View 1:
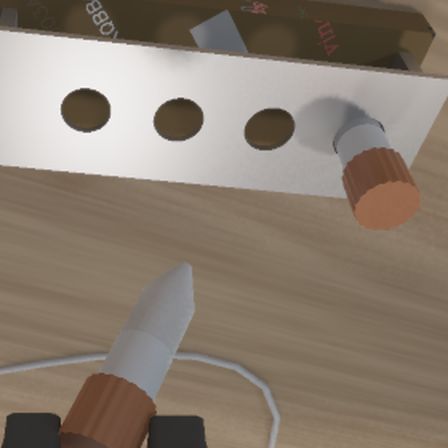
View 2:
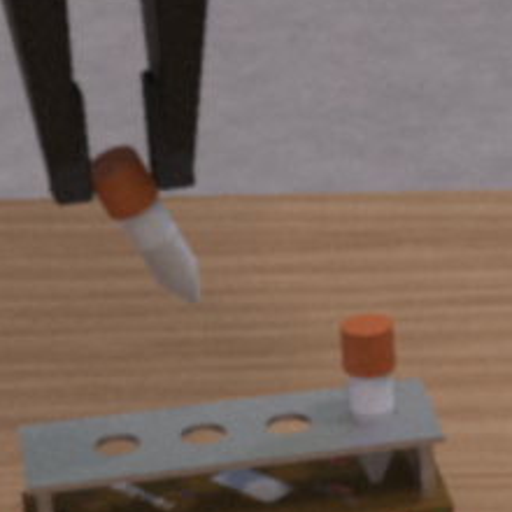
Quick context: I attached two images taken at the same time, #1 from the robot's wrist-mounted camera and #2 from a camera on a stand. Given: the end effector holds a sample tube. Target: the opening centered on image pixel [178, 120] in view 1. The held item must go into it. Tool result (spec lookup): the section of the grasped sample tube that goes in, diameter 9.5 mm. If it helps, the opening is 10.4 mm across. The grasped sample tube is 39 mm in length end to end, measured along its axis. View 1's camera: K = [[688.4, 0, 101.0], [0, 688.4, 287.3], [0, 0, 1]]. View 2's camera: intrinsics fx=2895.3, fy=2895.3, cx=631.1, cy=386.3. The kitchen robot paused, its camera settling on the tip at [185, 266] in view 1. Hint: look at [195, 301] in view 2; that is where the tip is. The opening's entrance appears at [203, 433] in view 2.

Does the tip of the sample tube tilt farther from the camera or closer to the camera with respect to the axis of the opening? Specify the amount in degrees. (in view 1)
closer, 2°
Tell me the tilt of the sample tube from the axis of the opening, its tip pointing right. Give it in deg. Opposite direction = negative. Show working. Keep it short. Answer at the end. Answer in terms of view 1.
Tip at [185, 266]
30 mm back along its center line: [116, 405]
If it were straight, that would be at [199, 410]
The difference has a component of 82.8 px left
At about 6.7 px/mm, that's 82.8 / 6.7 = 12.4 mm
Its tail end leans asin(12.4 / 30) = 24° that way, so its tip points right
So: 24
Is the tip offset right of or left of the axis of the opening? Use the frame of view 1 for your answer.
left
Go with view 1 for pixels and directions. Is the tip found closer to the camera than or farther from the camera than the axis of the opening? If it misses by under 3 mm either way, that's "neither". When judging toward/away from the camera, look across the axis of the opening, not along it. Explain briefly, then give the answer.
View 1: tip at [185, 266], opening at [178, 120]
View 2: tip at [195, 301], opening at [203, 433]
Let g be the gap along the axis, d the offset away from view 1's camera, and s the offset to the right in view 1
s ≈ -1.5 mm
In view 1 it looks 25.1 mm out along the axis: 0.55 g + 0.84 d + 0.01 s = 25.1
In view 2 it looks 28.5 mm out along the axis: 0.9 g - 0.42 d + 0.15 s = 28.5
Solving: g = 35.1 mm, d = 6.9 mm
So: farther
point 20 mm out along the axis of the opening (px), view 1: [185, 180]
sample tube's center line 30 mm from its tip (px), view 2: [130, 196]
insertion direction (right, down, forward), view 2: [0.02, 0.90, 0.44]
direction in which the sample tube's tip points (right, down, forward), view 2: [0.36, 0.71, 0.60]
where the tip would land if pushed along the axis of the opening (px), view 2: [208, 447]
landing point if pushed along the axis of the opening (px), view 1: [173, 149]
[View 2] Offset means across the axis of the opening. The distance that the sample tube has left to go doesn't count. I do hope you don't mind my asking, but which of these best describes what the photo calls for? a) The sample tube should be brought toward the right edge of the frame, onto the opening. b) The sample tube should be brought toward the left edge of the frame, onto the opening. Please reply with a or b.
b
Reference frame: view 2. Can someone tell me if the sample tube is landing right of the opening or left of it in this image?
It's landing right of it.
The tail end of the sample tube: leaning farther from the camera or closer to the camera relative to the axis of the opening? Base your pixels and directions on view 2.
closer
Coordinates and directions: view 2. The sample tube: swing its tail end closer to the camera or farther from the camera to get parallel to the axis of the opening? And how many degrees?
farther, 10°
